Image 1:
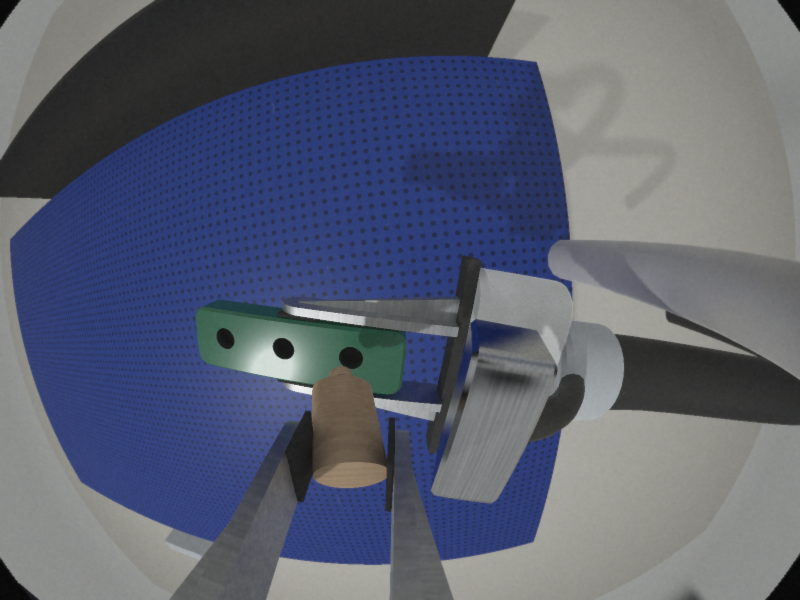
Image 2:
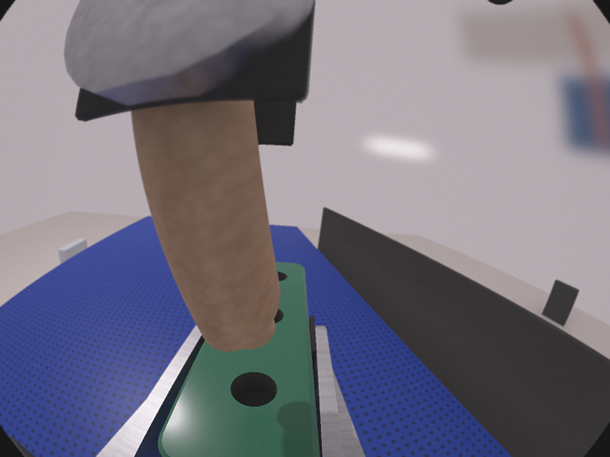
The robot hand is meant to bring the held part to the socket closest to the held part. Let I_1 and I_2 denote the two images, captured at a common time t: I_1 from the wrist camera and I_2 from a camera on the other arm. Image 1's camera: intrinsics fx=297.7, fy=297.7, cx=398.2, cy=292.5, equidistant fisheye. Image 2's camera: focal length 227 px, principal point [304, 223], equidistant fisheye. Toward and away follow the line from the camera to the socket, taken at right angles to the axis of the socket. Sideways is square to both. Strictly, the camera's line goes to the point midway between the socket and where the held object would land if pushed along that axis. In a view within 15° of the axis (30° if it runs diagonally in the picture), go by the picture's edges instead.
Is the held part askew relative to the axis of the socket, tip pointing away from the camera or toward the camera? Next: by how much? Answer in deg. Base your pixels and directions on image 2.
Away, 11°

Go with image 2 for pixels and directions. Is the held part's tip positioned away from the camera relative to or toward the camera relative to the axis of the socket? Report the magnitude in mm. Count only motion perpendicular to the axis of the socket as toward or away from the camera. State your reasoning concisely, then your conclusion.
Image 2: tip at [251, 330], socket at [253, 388]
Image 1: tip at [340, 375], socket at [350, 358]
Let g be the gap along the axis, d the offset away from image 2's camera, and s the offset to the right in image 2
s ≈ 0.7 mm
In image 2 it looks 12.3 mm out along the axis: 0.59 g + 0.81 d - 0.01 s = 12.3
In image 1 it looks -1.5 mm across the axis (right is positive): -0.89 d - 0.46 s = -1.5
Solving: g = 19.0 mm, d = 1.3 mm
So: Away, 1.3 mm
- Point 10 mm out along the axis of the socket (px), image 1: [347, 367]
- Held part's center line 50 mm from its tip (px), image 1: [351, 474]
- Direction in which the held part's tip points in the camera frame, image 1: [-0.21, -0.36, 0.91]
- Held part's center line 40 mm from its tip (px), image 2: [200, 118]
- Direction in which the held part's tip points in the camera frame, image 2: [0.07, 0.90, 0.42]
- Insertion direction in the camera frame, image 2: [-0.07, 0.98, 0.20]
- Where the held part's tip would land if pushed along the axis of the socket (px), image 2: [255, 384]
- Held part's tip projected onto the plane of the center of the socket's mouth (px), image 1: [347, 357]
